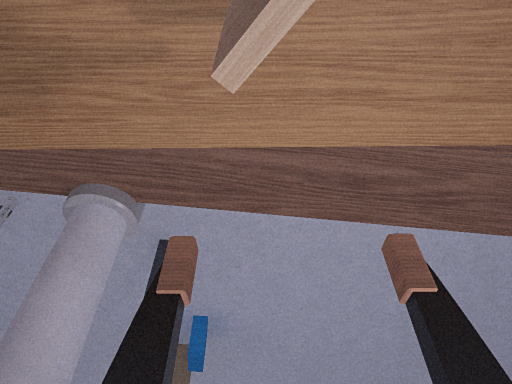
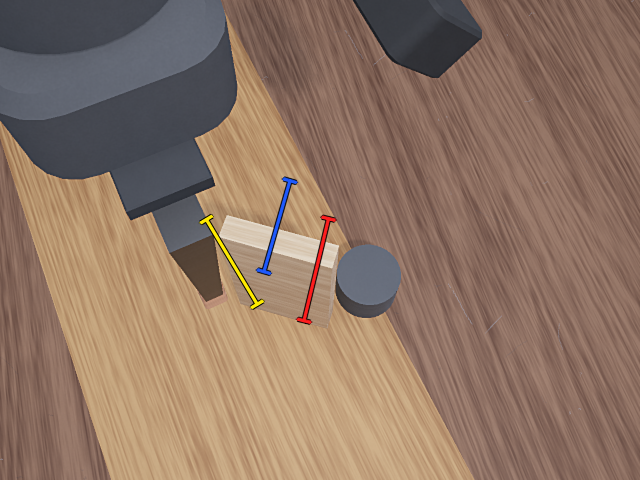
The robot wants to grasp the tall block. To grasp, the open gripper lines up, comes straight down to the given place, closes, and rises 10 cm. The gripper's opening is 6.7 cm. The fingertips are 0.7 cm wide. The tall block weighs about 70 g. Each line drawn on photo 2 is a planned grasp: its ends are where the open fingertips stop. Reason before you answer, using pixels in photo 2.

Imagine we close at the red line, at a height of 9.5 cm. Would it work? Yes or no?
Open fingertips: (304, 320) and (328, 218)
Way in: clear.
The fingers overlap it by 2.7 cm from their tips.
Width at the pads: 1.4 cm
Once gripped, the pads press on it head-on.
Weight: about 70 g
Center of mass: (283, 278), 2.2 cm horizontally from the middle of where it's gripped
The pads can hold that.
Answer: Yes
